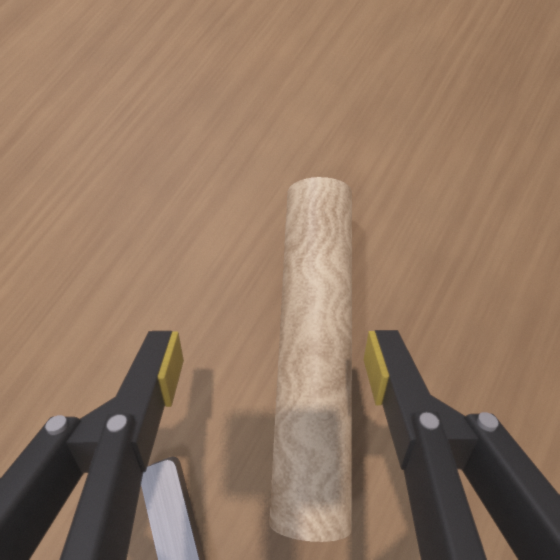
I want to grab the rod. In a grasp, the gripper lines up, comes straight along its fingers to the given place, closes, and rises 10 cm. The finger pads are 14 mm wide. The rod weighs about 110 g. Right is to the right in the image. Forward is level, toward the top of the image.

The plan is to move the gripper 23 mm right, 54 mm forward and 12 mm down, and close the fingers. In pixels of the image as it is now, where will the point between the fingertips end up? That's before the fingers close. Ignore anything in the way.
(330, 217)

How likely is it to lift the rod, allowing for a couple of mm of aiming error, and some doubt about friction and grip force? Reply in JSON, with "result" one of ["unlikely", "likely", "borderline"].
{"result": "unlikely"}
